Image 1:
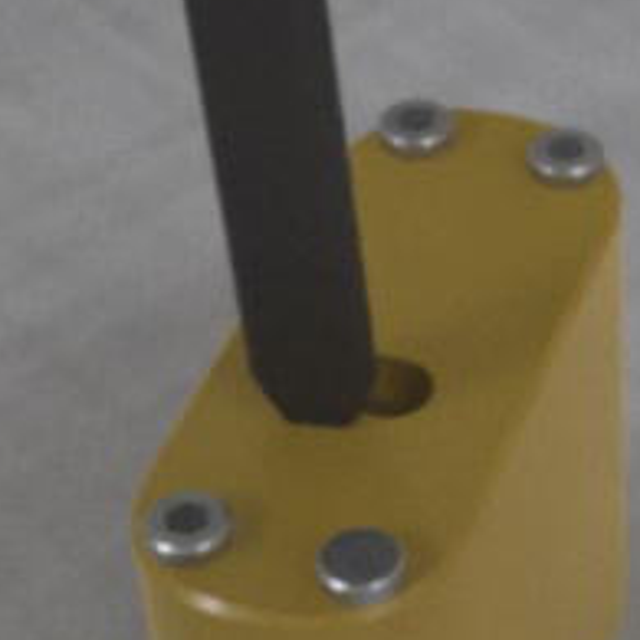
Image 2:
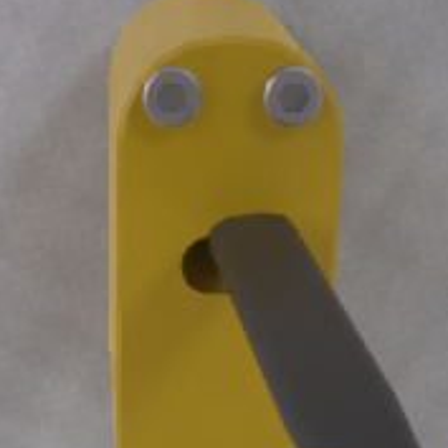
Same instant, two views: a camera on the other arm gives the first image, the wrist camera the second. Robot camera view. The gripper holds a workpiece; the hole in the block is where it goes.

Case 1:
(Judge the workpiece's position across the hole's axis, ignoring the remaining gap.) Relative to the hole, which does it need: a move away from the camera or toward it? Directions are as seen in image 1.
away

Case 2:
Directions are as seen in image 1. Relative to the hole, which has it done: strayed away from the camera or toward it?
toward

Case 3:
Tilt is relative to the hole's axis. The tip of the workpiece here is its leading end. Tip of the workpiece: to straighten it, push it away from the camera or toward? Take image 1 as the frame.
Away

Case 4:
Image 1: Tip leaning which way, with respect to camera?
Toward the camera.

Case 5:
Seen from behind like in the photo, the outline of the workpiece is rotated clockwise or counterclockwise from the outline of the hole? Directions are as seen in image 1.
counterclockwise

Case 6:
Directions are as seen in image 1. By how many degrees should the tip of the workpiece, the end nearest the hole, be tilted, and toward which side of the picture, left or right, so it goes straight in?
2° to the left

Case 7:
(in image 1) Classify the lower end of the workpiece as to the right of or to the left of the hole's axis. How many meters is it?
Left, 0.0027 m

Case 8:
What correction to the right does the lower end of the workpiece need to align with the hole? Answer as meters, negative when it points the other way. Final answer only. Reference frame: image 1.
0.0027
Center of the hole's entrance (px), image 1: [356, 380]
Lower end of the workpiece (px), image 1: [320, 415]
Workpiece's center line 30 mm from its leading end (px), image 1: [263, 52]
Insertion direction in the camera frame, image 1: [-0.05, 0.70, 0.71]
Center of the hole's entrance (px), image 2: [234, 265]
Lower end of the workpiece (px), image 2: [245, 225]
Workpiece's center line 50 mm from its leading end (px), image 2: [331, 395]
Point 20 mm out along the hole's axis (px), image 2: [252, 319]
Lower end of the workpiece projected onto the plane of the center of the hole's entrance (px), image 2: [245, 224]
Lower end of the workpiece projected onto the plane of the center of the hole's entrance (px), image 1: [321, 418]

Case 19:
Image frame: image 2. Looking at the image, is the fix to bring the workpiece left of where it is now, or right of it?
The fix is to bring it left.

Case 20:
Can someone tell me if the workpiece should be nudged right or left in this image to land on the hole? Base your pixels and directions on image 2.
It should be nudged left.
